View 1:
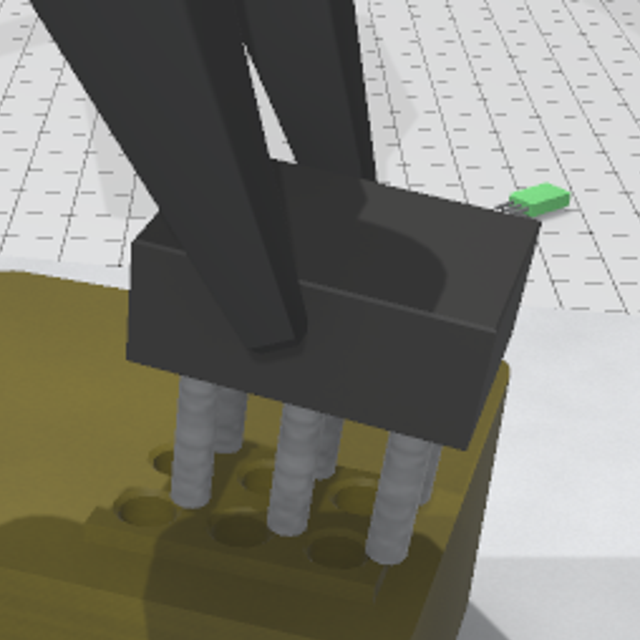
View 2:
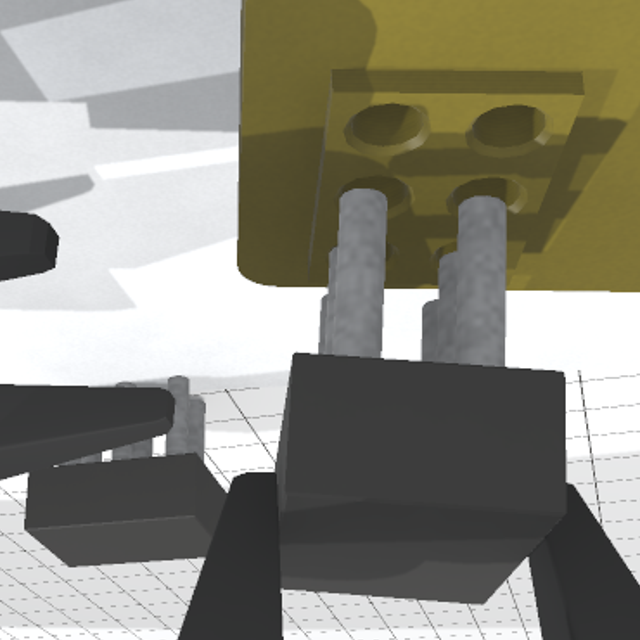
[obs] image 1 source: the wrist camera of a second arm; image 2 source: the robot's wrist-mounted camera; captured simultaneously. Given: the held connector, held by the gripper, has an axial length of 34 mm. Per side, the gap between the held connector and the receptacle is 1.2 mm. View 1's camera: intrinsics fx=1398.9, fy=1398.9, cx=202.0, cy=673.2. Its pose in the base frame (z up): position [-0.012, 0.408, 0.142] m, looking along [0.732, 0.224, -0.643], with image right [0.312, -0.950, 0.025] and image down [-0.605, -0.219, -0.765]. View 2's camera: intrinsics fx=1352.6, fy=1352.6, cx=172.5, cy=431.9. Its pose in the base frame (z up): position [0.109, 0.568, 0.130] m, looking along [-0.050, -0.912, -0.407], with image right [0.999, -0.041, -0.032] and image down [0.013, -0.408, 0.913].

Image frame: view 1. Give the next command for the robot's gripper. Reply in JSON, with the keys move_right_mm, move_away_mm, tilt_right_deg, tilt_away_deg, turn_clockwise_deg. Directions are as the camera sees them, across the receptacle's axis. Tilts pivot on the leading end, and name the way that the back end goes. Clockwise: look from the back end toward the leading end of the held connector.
{"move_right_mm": -5.4, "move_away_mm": 3.4, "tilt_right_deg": -3, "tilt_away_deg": 4, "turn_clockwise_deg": 0}
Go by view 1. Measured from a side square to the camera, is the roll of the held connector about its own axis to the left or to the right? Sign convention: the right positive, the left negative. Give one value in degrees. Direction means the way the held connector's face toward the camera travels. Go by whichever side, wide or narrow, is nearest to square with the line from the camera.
-11
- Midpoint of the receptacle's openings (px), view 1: (256,501)
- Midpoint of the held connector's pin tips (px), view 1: (301,494)
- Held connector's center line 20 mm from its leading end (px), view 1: (325,348)
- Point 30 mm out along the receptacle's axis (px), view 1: (269,269)
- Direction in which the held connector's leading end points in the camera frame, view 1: [-0.08, 0.71, 0.70]
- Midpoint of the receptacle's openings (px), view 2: (430,199)
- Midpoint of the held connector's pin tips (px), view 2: (406,257)
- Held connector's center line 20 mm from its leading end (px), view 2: (400,427)
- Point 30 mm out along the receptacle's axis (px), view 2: (444,457)
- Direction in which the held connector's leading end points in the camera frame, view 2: [0.09, -0.94, 0.33]
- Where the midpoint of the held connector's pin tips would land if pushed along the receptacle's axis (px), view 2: (405,230)
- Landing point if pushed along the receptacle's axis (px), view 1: (299,519)
